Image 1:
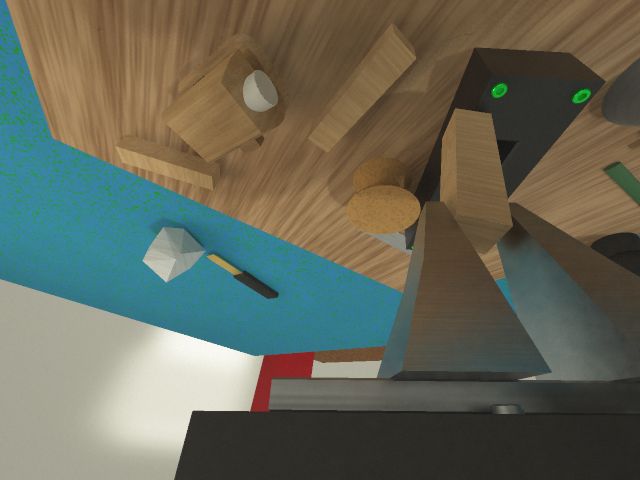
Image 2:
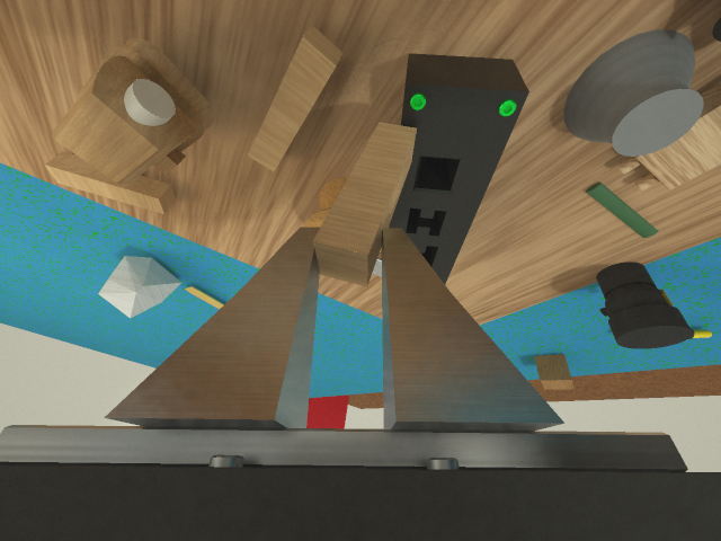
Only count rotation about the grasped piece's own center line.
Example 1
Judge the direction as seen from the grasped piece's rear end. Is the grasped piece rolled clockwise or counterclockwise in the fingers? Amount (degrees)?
0°
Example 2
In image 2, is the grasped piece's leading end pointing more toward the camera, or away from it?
away
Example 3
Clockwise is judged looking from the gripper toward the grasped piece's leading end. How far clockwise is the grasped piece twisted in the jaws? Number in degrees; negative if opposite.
0
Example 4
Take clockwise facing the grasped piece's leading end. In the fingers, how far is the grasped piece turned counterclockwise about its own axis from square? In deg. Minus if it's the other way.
0
